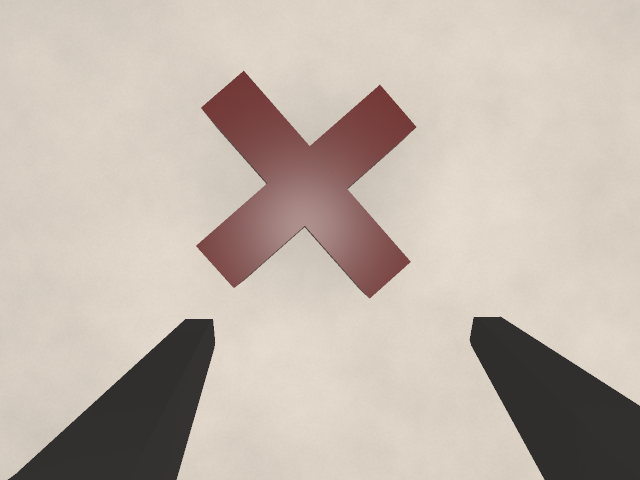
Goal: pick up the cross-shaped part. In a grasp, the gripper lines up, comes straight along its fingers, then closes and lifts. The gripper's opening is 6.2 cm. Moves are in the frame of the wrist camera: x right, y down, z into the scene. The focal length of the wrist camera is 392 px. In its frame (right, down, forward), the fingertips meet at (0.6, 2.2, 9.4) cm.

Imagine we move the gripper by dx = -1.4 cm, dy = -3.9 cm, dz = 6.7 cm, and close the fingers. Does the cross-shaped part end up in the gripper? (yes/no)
yes

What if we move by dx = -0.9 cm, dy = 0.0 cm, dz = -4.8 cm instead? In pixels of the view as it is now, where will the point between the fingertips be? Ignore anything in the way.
(291, 423)

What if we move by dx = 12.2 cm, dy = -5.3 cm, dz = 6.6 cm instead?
(633, 162)
